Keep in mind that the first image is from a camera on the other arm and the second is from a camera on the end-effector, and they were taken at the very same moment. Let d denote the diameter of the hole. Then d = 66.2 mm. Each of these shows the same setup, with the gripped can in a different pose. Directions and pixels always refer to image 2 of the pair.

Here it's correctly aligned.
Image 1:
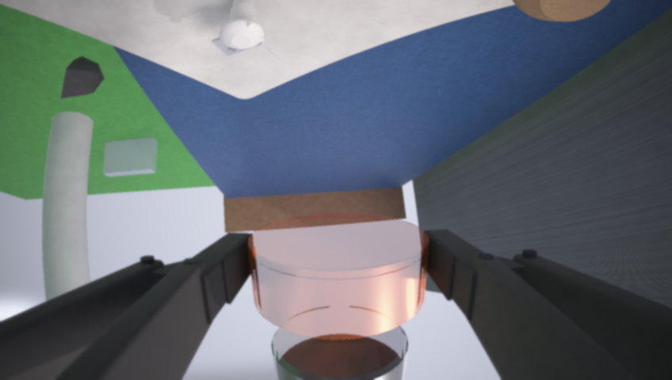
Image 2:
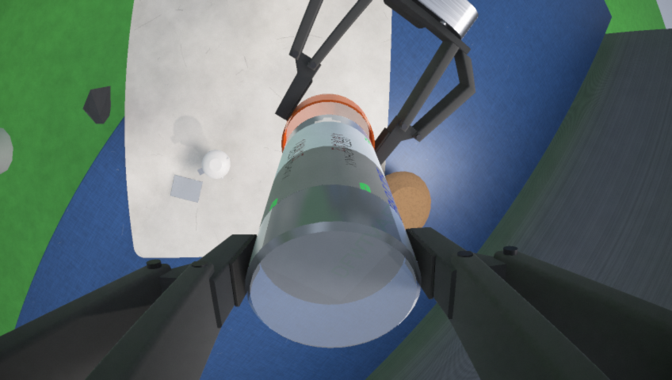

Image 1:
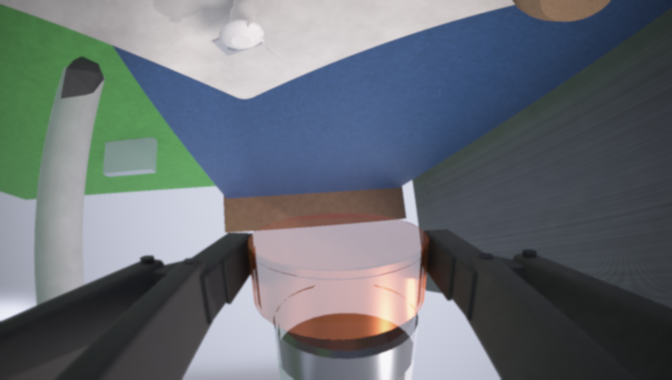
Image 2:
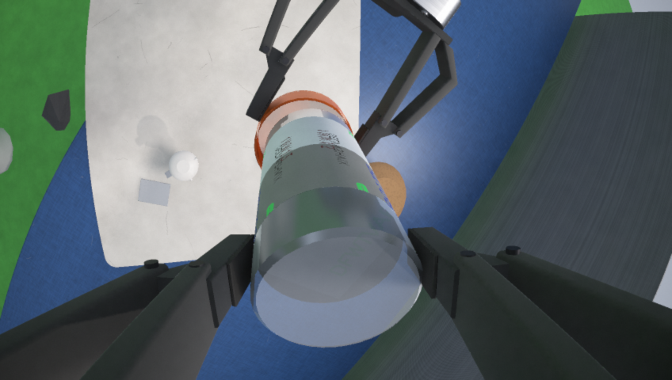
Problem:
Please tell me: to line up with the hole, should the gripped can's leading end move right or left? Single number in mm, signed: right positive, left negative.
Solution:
-3.2
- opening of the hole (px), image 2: [304, 147]
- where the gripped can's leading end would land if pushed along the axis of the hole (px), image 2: [309, 146]

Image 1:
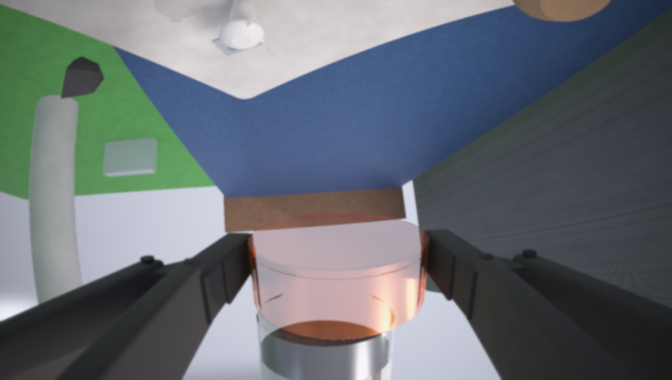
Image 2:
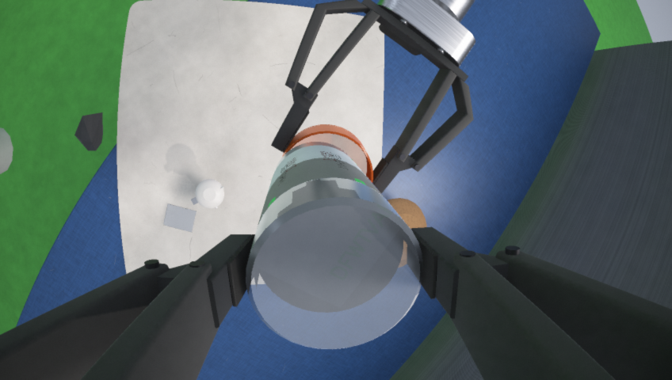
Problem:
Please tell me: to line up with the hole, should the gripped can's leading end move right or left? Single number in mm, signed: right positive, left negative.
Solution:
7.3
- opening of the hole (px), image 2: [325, 178]
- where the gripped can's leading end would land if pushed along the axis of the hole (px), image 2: [315, 178]

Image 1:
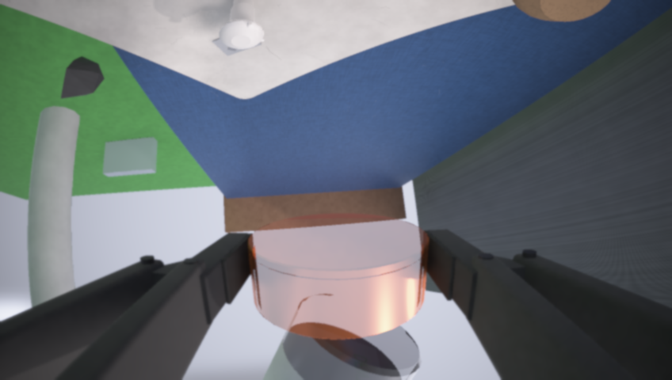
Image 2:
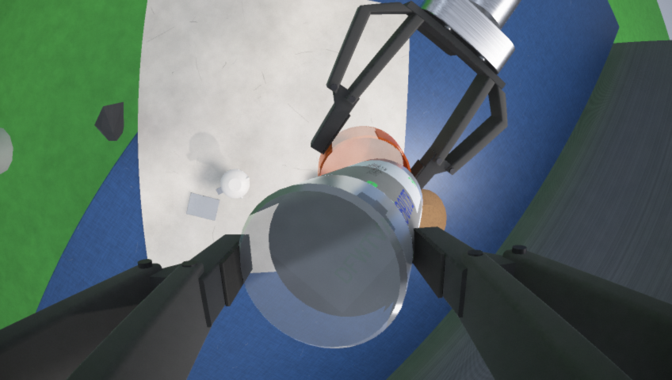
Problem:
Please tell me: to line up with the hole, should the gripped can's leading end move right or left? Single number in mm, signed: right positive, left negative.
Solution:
-5.7
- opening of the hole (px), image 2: [365, 180]
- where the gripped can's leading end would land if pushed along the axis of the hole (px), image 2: [375, 189]

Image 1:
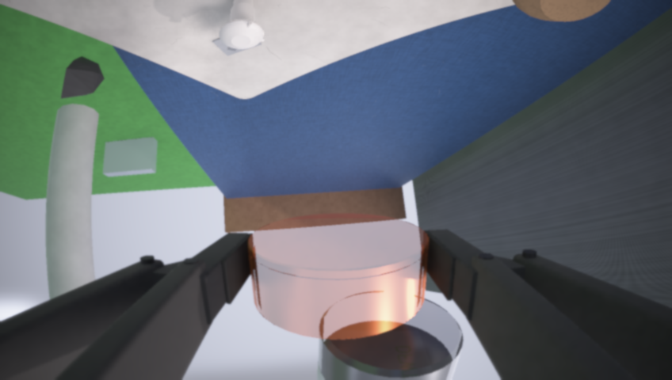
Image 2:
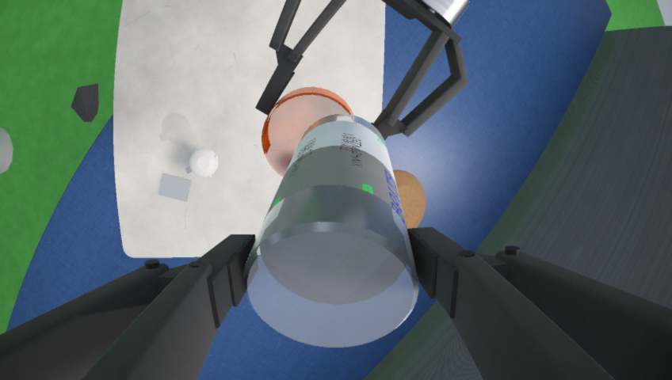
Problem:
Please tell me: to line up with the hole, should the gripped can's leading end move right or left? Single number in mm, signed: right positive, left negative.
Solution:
-21.8
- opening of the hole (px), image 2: [310, 141]
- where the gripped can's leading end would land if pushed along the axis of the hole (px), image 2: [341, 149]
